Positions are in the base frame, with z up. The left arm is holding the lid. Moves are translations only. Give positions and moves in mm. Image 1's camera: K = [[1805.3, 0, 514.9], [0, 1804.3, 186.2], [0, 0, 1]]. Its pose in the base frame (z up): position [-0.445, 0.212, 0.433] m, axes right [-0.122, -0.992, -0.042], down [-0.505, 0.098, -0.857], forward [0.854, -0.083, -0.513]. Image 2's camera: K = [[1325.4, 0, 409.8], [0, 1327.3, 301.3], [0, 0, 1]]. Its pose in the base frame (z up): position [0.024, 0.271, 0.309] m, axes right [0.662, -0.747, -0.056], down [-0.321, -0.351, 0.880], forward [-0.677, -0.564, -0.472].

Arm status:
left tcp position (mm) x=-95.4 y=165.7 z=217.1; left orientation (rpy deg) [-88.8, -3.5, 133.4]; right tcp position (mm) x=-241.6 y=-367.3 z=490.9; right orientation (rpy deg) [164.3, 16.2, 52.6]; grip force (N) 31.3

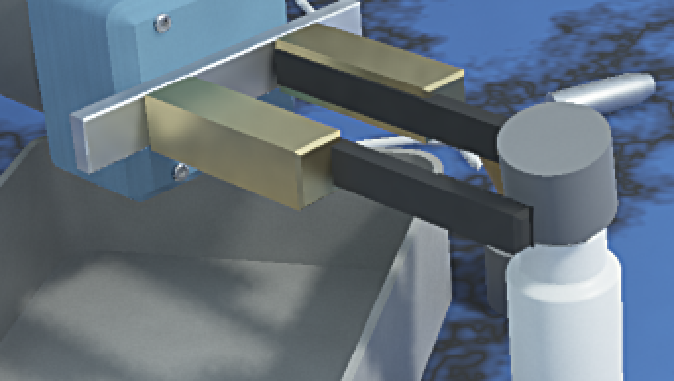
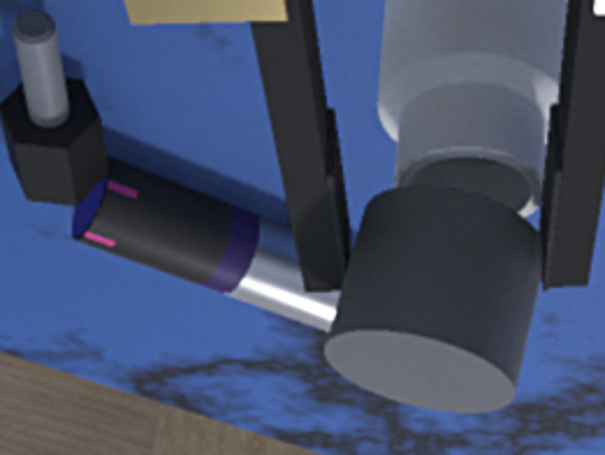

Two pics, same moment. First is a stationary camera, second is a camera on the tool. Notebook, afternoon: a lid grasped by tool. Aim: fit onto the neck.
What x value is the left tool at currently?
-95.4 mm

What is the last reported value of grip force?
31.3 N

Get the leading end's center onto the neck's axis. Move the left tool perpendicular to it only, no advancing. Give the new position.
x=-92.8 y=165.7 z=217.1

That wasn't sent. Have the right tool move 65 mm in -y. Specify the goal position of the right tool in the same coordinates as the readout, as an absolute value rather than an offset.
x=-241.6 y=-432.3 z=490.9
